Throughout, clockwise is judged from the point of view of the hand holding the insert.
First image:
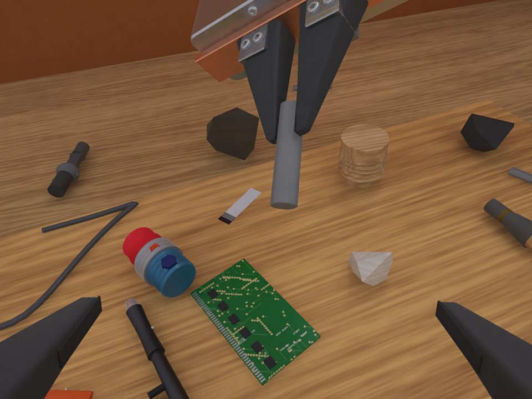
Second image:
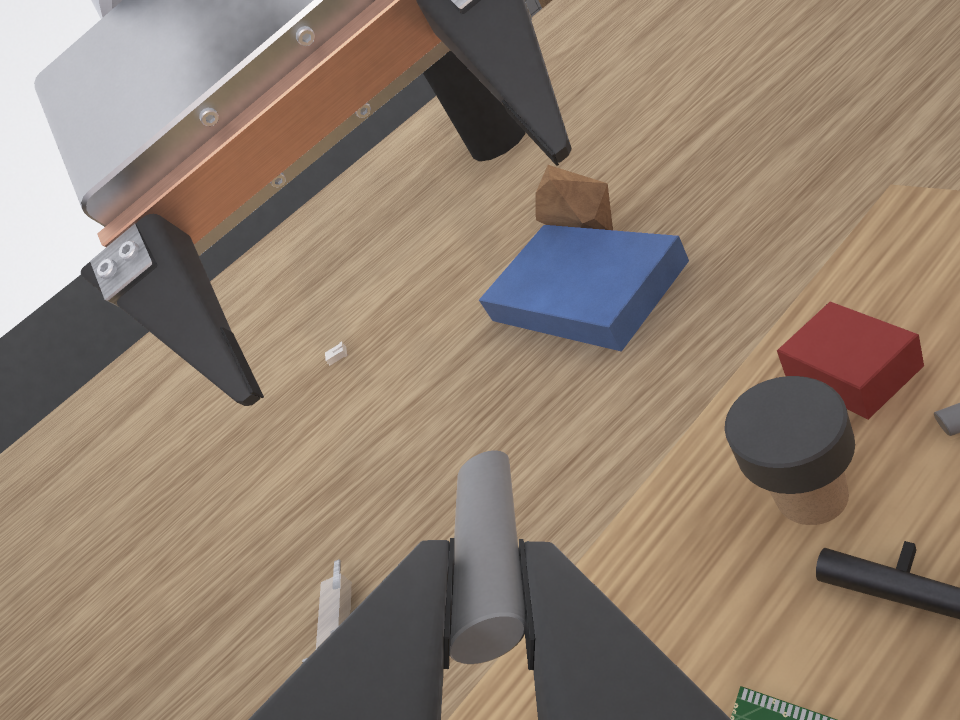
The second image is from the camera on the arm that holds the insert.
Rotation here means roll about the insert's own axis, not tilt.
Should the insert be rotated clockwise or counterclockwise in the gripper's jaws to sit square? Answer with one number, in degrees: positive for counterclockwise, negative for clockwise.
-31.5
